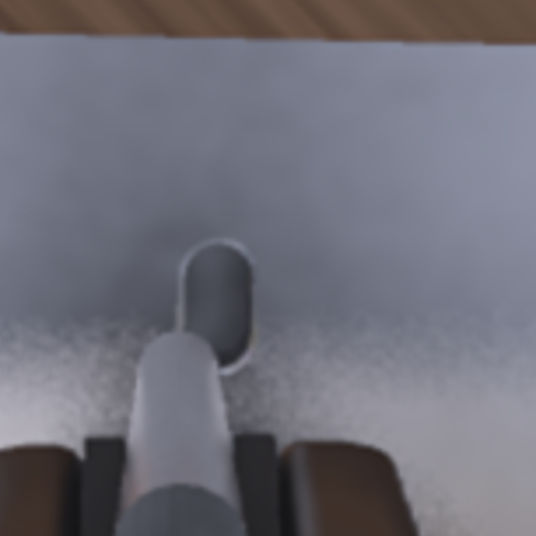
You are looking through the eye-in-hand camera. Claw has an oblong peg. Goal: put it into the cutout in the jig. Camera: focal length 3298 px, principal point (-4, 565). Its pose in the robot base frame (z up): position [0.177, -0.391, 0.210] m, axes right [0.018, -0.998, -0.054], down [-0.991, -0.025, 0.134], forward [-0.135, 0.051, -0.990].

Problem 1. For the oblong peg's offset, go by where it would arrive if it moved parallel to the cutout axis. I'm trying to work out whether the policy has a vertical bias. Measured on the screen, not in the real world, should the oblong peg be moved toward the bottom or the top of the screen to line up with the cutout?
Top
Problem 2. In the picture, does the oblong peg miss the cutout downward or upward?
It misses downward in the picture.
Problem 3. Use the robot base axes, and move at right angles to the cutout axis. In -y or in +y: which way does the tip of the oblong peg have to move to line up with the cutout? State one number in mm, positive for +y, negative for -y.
-2.2
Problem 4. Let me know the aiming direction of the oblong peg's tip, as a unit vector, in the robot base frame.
[0.00, 0.00, -1.00]
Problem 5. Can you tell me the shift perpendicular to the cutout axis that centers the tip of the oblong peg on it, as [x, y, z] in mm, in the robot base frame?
[2.7, -2.2, 0.0]
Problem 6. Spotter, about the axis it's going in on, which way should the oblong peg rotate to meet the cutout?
Clockwise
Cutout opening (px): (218, 307)
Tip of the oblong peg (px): (178, 404)
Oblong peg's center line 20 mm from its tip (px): (179, 446)
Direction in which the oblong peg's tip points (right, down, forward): [0.05, -0.13, 0.99]
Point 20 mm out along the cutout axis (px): (223, 328)
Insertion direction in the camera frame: [0.05, -0.13, 0.99]
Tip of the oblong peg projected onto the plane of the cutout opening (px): (177, 354)
